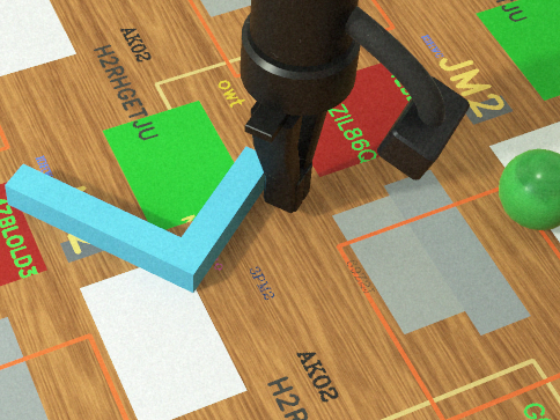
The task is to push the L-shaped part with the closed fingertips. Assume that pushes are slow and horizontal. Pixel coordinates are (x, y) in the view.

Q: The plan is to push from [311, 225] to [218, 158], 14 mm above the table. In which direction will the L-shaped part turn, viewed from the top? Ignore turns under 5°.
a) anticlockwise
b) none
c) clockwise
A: a
